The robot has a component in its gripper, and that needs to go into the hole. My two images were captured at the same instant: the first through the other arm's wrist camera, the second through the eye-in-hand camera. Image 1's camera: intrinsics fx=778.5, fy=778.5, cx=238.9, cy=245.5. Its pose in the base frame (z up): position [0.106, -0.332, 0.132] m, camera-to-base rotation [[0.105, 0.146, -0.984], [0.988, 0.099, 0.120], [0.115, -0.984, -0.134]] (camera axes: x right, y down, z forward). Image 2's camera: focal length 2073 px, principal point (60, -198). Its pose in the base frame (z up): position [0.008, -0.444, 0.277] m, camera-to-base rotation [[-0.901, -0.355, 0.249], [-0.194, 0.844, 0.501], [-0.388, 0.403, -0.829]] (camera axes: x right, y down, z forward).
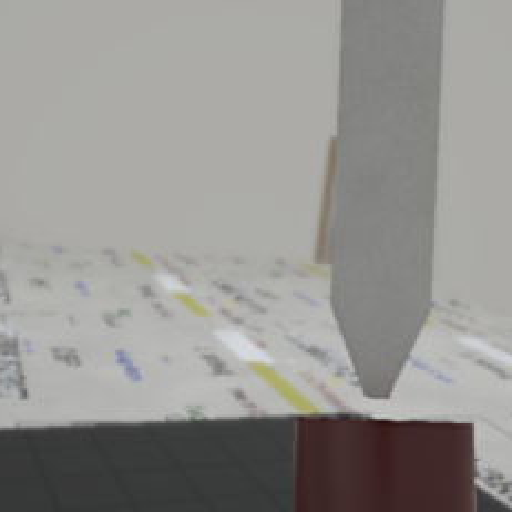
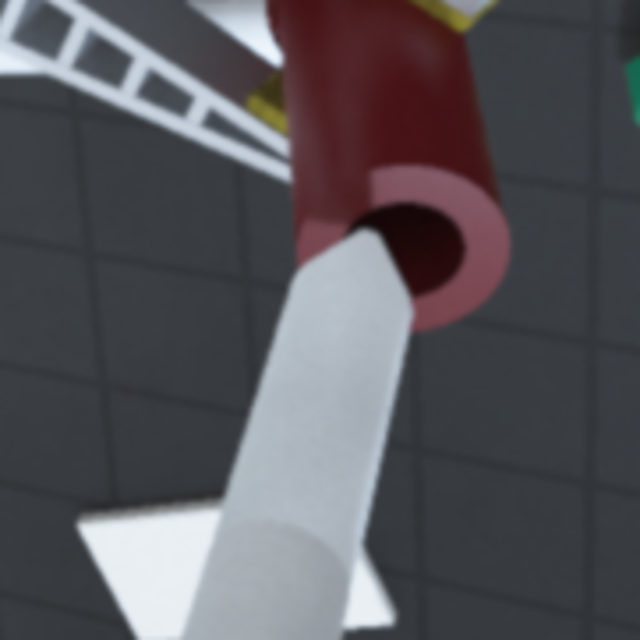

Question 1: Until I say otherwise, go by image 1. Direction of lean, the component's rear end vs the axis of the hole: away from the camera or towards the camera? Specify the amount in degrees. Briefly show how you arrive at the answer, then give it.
If it were straight, the component would be seen about 91° from end-on
It's seen about 77° from end-on
Its rear end leans 91 - 77 = 14° towards the camera, so its tip points away from the camera
Answer: 14° towards
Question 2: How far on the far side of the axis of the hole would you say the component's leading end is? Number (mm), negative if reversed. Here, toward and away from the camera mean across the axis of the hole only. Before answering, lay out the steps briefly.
Image 1: tip at (376, 396), hole at (382, 419)
Image 2: tip at (366, 242), hole at (403, 251)
Let g be the gap along the axis, d the offset away from image 1's camera, and s the offset to the right in image 1
s ≈ -0.7 mm
In image 1 it looks 2.8 mm out along the axis: 1.0 g + 0.01 d = 2.8
In image 2 it looks -3.6 mm across the axis (right is positive): 0.76 d - 0.65 s = -3.6
Solving: g = 2.9 mm, d = -5.3 mm
Answer: -5.3
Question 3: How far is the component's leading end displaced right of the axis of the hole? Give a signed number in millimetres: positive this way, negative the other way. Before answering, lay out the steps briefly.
Tip at (376, 396), hole at (382, 419)
Gap along the axis ≈ 2.8 mm
Pushed straight in, it lands at (376, 419)
Its miss has a component of 6.0 px left
Scale that way ≈ 8.11 px/mm
Offset = 6.0 / 8.11 = 0.7 mm
Answer: -0.7
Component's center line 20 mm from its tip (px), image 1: (383, 233)
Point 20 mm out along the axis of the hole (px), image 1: (381, 266)
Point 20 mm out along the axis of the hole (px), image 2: (423, 384)
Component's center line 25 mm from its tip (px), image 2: (327, 392)
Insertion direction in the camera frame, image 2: [0.05, -0.46, 0.88]
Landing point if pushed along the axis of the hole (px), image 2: (364, 225)
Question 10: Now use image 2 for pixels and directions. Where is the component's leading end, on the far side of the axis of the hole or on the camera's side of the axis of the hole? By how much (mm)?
4.0 mm to the camera's side
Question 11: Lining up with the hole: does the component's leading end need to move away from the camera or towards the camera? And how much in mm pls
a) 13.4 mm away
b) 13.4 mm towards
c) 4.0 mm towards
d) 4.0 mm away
d
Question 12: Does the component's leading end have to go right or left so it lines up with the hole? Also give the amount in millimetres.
3.7 mm right
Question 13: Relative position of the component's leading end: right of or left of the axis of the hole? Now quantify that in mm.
3.7 mm left
